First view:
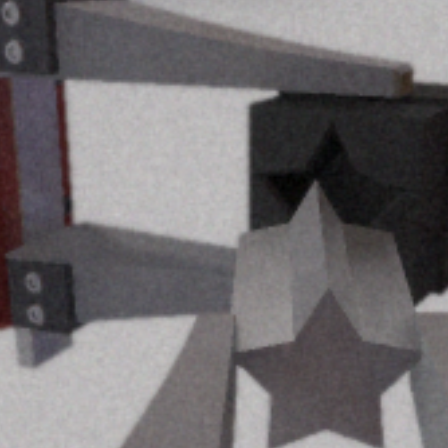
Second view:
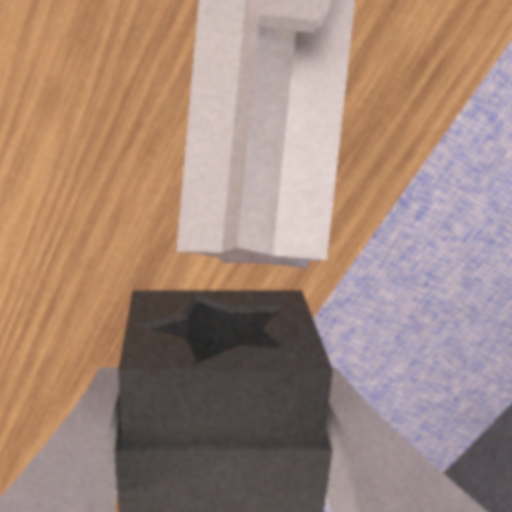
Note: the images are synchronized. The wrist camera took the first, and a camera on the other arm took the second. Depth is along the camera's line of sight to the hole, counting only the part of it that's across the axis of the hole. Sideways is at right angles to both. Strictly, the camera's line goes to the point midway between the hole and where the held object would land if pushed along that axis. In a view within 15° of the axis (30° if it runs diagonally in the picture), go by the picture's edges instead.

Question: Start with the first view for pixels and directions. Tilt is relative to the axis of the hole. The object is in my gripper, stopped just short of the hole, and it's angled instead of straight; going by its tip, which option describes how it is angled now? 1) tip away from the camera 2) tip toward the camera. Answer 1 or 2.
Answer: 1

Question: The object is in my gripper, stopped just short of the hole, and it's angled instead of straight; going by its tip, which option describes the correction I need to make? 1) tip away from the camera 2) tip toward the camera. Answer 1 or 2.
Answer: 2

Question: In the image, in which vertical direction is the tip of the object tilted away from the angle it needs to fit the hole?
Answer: Up

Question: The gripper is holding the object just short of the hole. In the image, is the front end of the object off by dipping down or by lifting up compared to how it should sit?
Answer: up

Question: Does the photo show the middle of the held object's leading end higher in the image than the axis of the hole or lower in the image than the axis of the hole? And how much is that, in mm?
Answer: lower, 6.5 mm

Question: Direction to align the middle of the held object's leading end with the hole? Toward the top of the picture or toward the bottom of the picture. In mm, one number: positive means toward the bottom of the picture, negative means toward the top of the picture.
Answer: -6.5

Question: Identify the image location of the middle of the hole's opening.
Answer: (329, 207)

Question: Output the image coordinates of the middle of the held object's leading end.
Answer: (315, 256)

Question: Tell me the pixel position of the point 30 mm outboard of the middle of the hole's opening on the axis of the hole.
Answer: (262, 245)

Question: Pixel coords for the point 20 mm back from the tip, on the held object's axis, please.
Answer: (319, 300)

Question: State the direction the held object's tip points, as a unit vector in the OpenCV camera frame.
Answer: [-0.01, -0.45, 0.89]

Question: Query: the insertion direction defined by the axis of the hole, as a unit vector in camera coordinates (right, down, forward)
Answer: [0.43, -0.33, 0.84]

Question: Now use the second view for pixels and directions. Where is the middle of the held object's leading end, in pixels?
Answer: (253, 258)

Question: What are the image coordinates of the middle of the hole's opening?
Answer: (221, 325)

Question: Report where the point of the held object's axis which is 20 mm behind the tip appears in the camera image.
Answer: (264, 152)

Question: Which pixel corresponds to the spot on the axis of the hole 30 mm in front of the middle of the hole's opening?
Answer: (225, 171)

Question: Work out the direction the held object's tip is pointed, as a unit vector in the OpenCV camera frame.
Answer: [-0.09, 0.99, 0.09]

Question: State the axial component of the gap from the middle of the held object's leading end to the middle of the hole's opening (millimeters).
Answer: 13.0 mm

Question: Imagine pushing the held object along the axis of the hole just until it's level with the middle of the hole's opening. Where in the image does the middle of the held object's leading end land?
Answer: (250, 319)

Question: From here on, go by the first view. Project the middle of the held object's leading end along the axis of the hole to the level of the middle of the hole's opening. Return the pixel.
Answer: (340, 239)
